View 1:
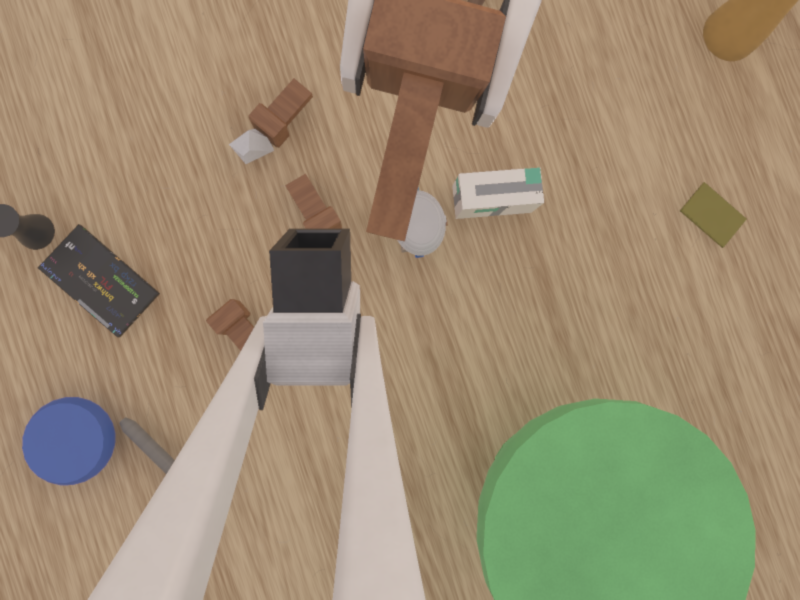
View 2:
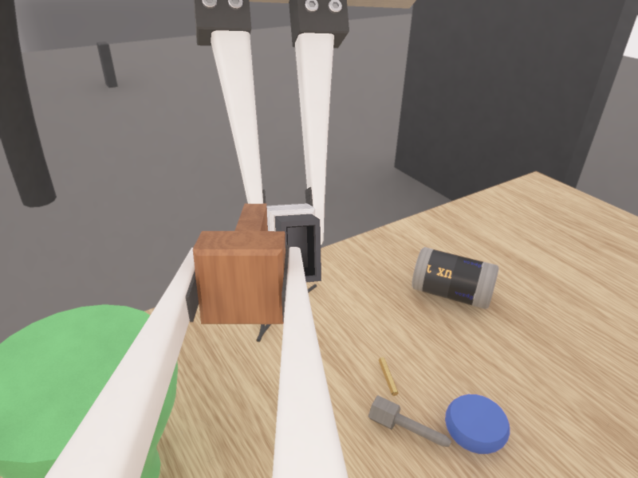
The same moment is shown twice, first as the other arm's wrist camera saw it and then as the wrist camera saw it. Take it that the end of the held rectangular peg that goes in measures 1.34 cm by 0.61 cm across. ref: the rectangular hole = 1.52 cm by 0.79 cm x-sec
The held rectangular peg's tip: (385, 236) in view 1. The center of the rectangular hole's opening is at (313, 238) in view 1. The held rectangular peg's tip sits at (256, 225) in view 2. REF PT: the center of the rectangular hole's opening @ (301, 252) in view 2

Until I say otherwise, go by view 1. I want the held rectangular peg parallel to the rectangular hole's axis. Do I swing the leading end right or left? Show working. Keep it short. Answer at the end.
Leading end at (385, 236)
30 mm back along its center line: (430, 51)
If it were straight, that would be at (383, 36)
The difference has a component of 50.0 px right
At about 6.52 px/mm, that's 50.0 / 6.52 = 7.7 mm
Its back end leans asin(7.7 / 30) = 15° that way, so its leading end points left
Answer: Right
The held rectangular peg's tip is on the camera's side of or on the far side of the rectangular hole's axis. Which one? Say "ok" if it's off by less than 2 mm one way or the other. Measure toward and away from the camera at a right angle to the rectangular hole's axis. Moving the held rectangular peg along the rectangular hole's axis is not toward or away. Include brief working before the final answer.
View 1: leading end at (385, 236), rectangular hole at (313, 238)
View 2: leading end at (256, 225), rectangular hole at (301, 252)
Let g be the gap along the axis, d the offset away from view 1's camera, and s the offset to the right in view 1
s ≈ 12.3 mm
In view 1 it looks -0.1 mm out along the axis: 0.98 g + 0.2 d - 0.01 s = -0.1
In view 2 it looks -14.1 mm out along the axis: 0.32 g + 0.78 d - 0.54 s = -14.1
Solving: g = 2.2 mm, d = -10.4 mm
Answer: Camera's side
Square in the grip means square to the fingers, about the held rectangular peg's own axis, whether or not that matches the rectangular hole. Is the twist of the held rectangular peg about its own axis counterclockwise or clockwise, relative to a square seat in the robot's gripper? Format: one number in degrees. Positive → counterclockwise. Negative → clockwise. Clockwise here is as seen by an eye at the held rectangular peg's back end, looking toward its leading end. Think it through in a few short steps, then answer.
Across its leading end, its midline runs from (367, 232) to (403, 241)
Square in the fingers, that would run from (367, 232) to (403, 241)
So it's rolled about 0°
Answer: 0
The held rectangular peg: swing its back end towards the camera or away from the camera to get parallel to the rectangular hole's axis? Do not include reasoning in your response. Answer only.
Towards
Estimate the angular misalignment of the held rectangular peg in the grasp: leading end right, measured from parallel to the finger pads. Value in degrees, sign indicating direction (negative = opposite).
0
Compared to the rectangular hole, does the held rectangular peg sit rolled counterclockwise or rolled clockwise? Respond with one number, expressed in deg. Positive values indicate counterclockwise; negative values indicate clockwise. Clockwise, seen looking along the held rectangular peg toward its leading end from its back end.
0
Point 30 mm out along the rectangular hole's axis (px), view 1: (304, 57)
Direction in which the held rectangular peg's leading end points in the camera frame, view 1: [-0.24, 0.97, 0.09]
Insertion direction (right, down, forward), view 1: [0.00, 0.95, 0.30]
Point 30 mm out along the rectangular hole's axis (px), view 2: (329, 281)
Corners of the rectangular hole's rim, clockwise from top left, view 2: (287, 228), (314, 226), (315, 275), (289, 278)
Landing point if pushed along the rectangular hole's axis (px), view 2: (255, 224)
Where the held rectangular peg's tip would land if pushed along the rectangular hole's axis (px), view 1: (385, 250)
